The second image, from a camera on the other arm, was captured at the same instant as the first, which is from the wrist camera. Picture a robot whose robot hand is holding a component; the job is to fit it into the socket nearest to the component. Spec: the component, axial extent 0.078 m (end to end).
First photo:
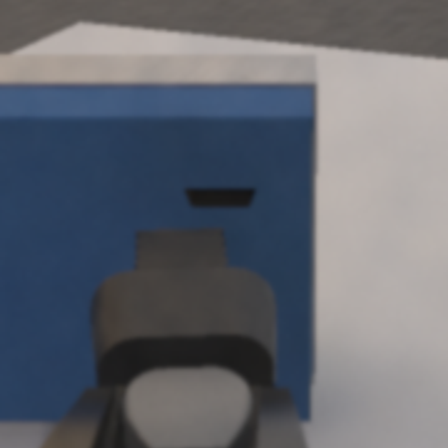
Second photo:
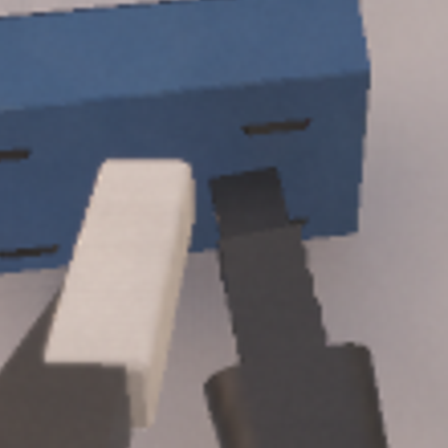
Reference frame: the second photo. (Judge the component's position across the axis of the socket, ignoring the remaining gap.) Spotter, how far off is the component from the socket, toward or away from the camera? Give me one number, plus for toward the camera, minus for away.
-4 mm

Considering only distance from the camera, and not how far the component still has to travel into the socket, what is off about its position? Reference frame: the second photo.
It is too far from the camera

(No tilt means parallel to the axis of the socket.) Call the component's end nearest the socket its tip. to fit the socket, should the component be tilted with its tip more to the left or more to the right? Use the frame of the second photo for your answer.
right

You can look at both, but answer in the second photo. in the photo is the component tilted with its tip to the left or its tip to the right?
left

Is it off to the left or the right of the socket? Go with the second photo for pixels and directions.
left

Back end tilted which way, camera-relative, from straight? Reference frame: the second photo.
Toward the camera.

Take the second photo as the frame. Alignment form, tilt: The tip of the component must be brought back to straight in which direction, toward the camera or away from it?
The tip must be brought back 3° toward the camera.
